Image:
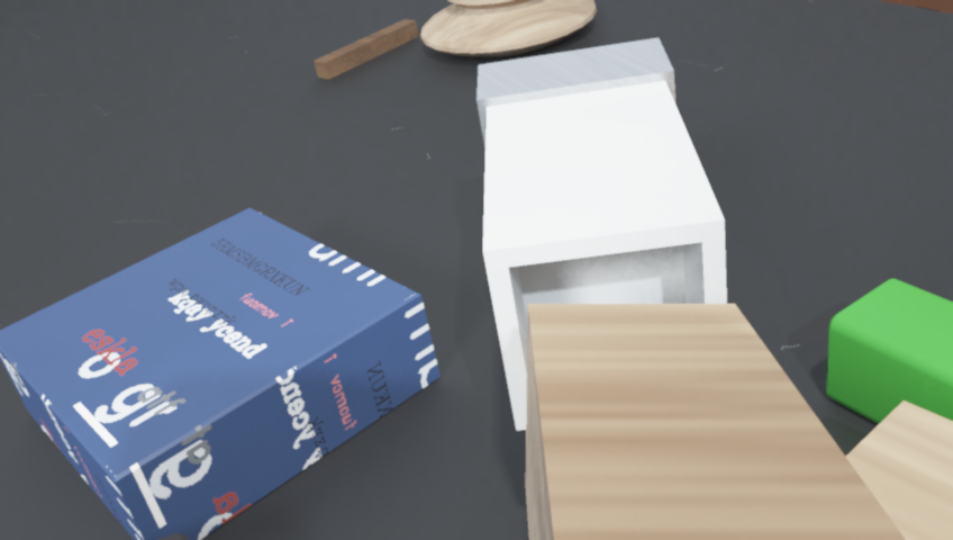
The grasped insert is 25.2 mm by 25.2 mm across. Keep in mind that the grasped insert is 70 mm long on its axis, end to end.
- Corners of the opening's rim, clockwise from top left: (508, 267), (702, 242), (708, 393), (533, 413)
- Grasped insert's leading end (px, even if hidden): (625, 394)
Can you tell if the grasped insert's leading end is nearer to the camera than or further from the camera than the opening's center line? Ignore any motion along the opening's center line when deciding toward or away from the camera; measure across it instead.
Nearer
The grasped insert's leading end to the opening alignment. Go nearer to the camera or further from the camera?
Further
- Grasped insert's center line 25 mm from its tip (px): (659, 501)
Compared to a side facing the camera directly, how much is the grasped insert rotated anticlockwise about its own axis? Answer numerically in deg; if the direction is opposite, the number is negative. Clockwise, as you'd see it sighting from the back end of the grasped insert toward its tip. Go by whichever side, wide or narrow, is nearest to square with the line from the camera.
-18.3
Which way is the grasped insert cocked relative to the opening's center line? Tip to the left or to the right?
Left
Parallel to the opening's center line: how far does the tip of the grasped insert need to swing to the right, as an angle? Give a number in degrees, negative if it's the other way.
3.3
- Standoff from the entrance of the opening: 1.64 cm
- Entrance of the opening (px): (612, 332)
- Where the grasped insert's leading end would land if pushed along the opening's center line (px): (612, 320)
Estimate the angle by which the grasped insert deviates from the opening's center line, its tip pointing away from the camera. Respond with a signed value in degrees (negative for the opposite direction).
13.4
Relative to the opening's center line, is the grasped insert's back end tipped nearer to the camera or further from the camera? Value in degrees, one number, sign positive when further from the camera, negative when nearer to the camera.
-13.4
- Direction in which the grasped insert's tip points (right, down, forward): [0.01, -0.31, 0.95]
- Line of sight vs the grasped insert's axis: 26.7 degrees
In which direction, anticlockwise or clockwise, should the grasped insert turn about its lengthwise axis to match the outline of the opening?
Anticlockwise
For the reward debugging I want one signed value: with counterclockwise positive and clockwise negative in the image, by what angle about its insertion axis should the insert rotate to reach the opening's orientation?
8.8°
